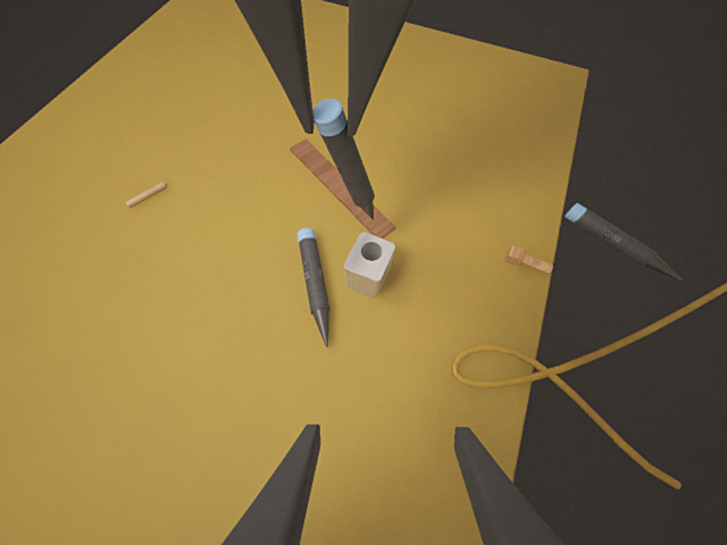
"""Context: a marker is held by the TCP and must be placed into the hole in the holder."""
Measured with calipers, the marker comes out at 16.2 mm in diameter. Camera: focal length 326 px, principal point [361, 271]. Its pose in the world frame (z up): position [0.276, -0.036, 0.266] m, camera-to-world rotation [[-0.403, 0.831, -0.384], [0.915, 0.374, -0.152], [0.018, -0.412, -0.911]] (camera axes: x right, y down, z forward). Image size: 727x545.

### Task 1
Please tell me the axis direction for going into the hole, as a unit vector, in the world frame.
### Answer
[0.00, 0.00, -1.00]
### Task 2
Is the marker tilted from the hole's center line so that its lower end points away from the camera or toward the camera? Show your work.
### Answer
Lower end at [372, 218]
50 mm back along its center line: [356, 179]
If it were straight, that would be at [376, 176]
The difference has a component of 3.7 px toward the camera
At about 1.21 px/mm, that's 3.7 / 1.21 = 3.1 mm
Its rear end leans asin(3.1 / 50) = 4° that way, so its lower end points away from the camera
So: Away
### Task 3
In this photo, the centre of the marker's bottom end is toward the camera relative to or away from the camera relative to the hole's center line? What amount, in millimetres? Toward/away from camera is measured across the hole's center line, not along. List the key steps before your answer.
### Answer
Lower end at [372, 218], hole at [371, 251]
Gap along the axis ≈ 8.1 mm
Pushed straight in, it lands at [372, 224]
Its miss has a component of 27.0 px away from the camera
Scale that way ≈ 1.08 px/mm
Offset = 27.0 / 1.08 = 25.0 mm
So: Away, 25.0 mm
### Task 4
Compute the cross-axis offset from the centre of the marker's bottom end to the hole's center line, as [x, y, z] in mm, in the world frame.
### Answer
[23.2, 9.4, 0.0]
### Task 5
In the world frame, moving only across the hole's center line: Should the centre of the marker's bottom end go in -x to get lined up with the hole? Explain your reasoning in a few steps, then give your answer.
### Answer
Move right ≈ 1.6 mm, along [-0.31, 0.95, 0.00]
Move away from the camera ≈ -25.0 mm, along [-0.95, -0.31, 0.00]
x: 1.6 × -0.31 + -25.0 × -0.95 = 23.3 mm
So: No
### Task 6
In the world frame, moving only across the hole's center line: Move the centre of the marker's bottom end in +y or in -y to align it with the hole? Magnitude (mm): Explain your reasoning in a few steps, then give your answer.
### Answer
Move right ≈ 1.6 mm, along [-0.31, 0.95, 0.00]
Move away from the camera ≈ -25.0 mm, along [-0.95, -0.31, 0.00]
y: 1.6 × 0.95 + -25.0 × -0.31 = 9.3 mm
So: +y, 9.3 mm
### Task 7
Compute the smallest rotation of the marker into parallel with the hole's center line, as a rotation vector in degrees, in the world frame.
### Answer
[-13, -8, 0]
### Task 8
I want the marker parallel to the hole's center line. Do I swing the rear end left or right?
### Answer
Right
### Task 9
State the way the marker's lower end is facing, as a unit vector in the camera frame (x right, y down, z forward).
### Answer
[0.25, 0.37, 0.90]
